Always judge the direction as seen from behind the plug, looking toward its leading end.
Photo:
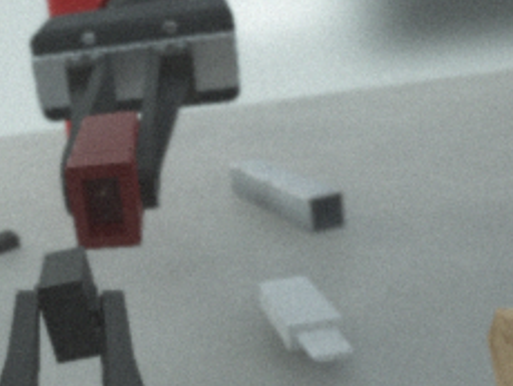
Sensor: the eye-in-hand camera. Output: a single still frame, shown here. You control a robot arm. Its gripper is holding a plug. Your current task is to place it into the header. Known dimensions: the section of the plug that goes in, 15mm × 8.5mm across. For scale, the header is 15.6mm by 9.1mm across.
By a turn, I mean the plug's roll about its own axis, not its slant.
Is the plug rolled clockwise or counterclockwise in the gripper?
Counterclockwise
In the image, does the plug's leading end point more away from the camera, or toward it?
Away
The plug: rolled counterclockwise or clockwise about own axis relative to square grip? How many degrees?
Counterclockwise, 15 degrees
